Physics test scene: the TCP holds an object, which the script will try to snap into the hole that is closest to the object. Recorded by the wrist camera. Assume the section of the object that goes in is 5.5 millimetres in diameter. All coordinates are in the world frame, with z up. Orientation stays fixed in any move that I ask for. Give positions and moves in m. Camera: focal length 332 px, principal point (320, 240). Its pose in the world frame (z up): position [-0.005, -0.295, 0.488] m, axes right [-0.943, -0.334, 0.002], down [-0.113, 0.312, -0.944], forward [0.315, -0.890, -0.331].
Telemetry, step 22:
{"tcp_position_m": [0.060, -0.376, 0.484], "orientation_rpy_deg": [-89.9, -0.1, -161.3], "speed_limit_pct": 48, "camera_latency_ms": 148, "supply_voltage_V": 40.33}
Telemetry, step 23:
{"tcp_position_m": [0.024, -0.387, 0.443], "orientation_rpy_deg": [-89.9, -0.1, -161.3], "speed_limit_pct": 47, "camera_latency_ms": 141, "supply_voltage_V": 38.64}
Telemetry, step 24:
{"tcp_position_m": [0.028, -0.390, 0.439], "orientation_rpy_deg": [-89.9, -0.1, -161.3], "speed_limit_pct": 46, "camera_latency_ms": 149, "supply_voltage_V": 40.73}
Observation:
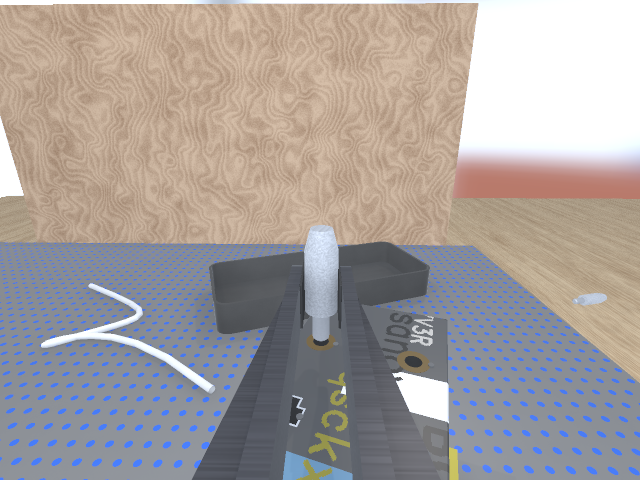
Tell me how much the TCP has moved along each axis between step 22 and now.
[-0.032, -0.014, -0.045]
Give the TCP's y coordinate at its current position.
-0.390 m
